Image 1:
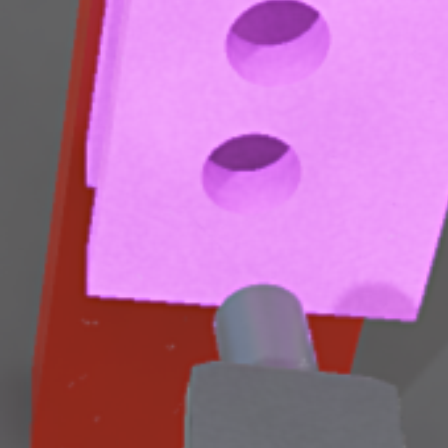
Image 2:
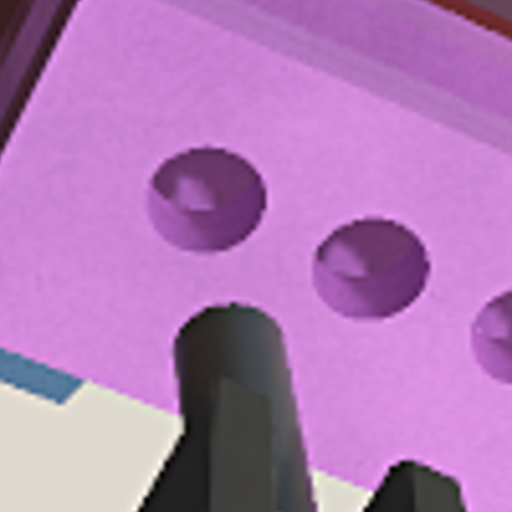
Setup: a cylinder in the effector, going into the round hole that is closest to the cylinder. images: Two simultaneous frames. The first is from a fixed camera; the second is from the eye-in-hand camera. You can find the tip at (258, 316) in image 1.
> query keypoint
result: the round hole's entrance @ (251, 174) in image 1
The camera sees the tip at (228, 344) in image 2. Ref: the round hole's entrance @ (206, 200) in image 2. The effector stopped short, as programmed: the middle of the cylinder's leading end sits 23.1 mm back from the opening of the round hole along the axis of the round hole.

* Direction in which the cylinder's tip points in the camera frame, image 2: [-0.09, -0.63, 0.77]
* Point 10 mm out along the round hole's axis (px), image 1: (257, 234)
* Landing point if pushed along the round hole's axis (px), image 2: (214, 194)
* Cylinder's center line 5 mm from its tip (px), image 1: (265, 348)
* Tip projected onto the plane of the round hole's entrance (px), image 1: (243, 171)
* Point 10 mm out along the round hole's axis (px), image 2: (211, 262)
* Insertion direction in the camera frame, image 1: [0.09, -0.66, 0.74]
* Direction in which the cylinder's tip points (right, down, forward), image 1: [0.04, -0.61, 0.79]
